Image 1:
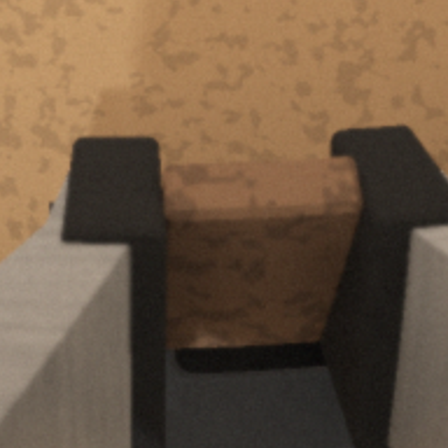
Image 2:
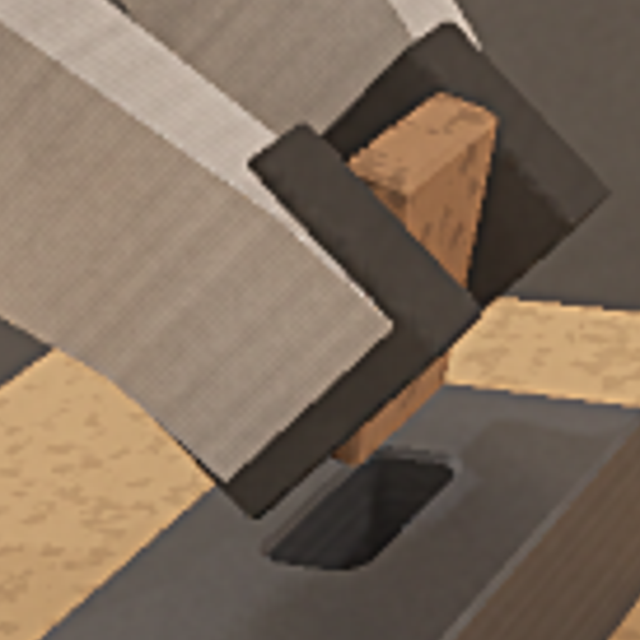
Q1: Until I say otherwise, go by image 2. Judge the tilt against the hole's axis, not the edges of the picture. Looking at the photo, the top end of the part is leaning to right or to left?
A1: right

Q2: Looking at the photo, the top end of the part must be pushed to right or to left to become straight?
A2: left

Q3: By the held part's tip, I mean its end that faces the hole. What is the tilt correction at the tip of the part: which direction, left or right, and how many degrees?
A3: Right, 14°

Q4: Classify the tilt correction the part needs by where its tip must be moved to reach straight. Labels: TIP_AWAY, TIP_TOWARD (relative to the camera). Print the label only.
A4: TIP_TOWARD

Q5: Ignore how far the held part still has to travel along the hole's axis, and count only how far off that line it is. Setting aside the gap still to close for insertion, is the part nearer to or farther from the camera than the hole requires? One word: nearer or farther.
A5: farther

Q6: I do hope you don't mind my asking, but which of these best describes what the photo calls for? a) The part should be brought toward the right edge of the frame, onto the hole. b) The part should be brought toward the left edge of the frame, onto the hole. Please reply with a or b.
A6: b
